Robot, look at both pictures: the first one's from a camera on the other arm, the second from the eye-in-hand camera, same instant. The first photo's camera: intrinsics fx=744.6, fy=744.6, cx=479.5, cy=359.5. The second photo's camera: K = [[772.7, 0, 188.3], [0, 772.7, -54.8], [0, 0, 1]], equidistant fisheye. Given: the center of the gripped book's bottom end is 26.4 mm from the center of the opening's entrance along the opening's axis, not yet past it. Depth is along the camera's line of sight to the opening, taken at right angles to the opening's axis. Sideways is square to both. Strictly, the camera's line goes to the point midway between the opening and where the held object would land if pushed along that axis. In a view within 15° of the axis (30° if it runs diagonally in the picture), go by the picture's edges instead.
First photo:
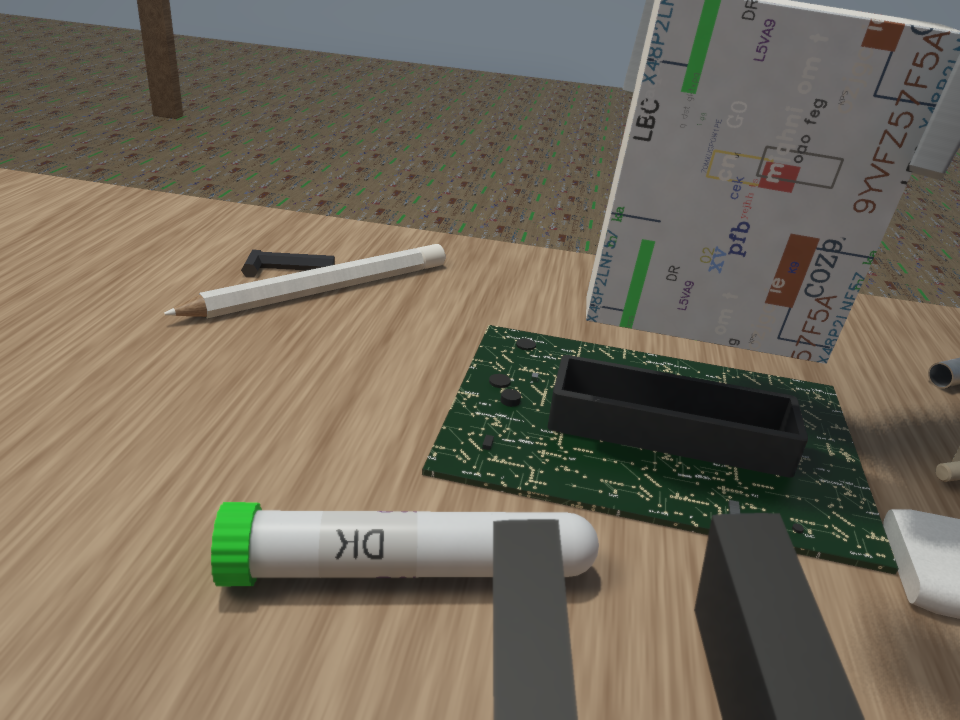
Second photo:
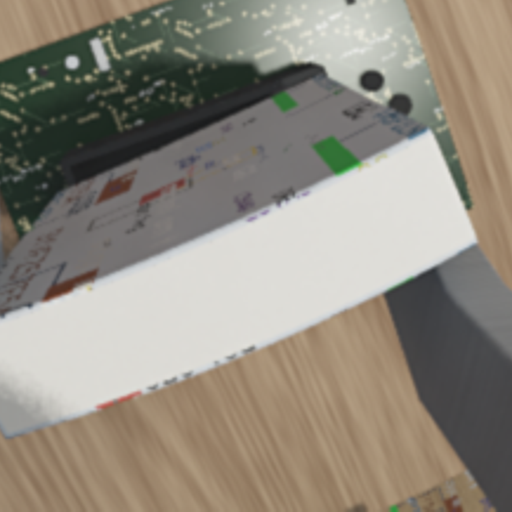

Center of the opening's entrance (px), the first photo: (677, 394)
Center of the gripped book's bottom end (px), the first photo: (701, 328)
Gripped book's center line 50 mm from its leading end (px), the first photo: (753, 170)
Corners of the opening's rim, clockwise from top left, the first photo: (569, 358), (790, 398), (799, 434), (561, 389)
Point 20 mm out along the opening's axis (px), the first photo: (691, 341)
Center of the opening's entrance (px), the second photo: (207, 156)
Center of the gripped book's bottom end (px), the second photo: (204, 168)
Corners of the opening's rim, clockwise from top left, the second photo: (69, 166), (318, 74), (342, 142), (96, 233)
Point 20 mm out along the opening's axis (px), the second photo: (212, 170)
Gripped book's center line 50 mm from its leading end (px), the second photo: (206, 222)
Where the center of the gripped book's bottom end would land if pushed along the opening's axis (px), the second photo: (198, 150)
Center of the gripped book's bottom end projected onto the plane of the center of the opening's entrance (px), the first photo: (682, 399)
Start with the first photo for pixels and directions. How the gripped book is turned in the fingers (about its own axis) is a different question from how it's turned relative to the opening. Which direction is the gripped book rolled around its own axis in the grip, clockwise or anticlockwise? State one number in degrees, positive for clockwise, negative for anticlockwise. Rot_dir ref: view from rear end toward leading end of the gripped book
-26
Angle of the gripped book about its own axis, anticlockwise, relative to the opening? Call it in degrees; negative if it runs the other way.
5
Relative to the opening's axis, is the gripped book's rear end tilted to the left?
No
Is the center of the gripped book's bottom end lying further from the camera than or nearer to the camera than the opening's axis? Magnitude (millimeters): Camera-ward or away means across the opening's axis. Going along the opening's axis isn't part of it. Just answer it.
Nearer, 2 mm
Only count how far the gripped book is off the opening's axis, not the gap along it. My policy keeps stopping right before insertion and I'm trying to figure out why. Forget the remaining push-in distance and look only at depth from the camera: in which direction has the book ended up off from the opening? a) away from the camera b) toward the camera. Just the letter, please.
b
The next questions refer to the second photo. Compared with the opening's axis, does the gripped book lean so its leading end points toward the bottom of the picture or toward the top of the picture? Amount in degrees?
0°
